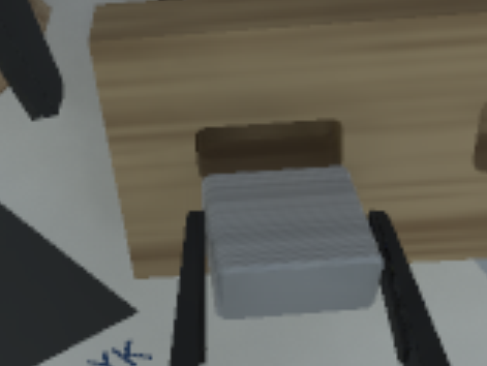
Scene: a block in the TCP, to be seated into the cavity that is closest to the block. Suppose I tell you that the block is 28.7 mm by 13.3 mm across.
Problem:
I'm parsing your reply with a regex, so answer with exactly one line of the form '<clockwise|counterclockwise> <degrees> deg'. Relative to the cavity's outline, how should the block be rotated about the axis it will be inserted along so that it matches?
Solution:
counterclockwise 5 deg
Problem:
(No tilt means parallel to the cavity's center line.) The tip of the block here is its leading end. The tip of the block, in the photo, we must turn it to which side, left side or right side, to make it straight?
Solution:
right
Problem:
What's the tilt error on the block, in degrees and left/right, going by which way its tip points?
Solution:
6° left
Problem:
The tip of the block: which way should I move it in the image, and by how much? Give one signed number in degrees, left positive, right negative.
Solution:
-6°
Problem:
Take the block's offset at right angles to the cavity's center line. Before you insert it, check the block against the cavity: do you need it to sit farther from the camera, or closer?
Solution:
Closer
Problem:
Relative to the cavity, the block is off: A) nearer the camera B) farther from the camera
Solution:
B
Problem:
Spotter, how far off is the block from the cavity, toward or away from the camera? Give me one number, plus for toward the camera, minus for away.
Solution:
-3.2 mm
